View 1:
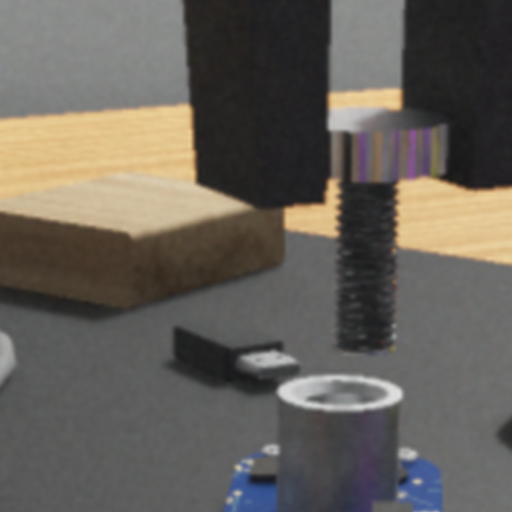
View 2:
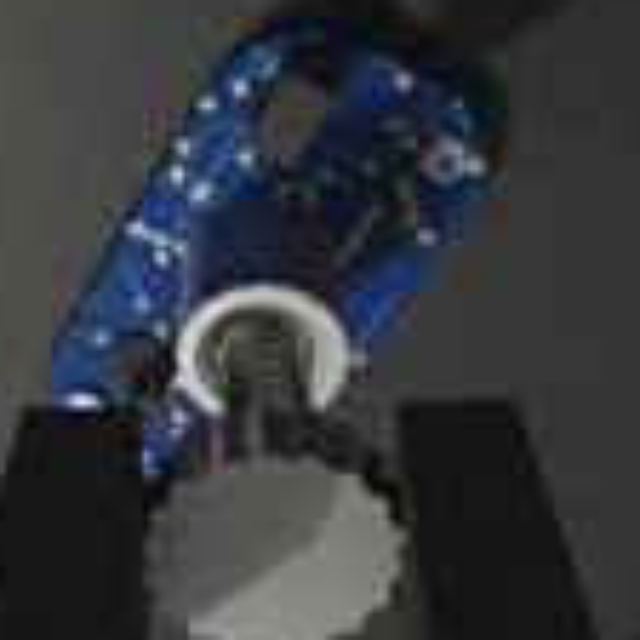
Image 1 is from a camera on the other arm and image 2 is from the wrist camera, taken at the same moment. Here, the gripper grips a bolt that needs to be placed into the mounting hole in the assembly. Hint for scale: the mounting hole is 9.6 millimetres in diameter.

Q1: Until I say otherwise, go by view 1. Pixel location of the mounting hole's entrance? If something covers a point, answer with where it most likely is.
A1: (340, 392)
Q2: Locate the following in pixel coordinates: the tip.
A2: (363, 348)
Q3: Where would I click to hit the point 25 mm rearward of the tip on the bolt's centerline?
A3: (368, 142)
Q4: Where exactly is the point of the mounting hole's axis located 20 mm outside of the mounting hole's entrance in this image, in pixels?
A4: (344, 234)
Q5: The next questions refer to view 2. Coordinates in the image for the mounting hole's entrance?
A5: (262, 359)
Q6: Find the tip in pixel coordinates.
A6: (266, 344)
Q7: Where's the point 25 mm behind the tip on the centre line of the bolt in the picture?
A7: (270, 534)
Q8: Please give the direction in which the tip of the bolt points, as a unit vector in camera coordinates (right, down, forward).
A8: [0.00, -0.62, 0.78]
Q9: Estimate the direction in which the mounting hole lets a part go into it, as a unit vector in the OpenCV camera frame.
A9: [0.01, -0.62, 0.79]
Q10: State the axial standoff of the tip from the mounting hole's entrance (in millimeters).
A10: 7 mm
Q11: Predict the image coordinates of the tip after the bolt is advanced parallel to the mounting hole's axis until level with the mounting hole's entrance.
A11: (266, 299)
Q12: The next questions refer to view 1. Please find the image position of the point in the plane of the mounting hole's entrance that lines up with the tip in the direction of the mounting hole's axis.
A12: (361, 405)
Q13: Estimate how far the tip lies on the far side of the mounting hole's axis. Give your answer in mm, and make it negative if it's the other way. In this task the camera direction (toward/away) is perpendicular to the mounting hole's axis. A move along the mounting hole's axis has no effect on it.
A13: -6
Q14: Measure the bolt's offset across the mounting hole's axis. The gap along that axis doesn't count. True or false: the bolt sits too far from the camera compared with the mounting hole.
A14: False
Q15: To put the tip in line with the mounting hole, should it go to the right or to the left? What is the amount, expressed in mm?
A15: left, 3 mm
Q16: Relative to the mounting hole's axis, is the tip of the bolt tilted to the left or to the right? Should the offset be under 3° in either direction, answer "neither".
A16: neither
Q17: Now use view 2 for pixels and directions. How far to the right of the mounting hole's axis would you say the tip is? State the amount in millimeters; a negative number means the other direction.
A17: 0
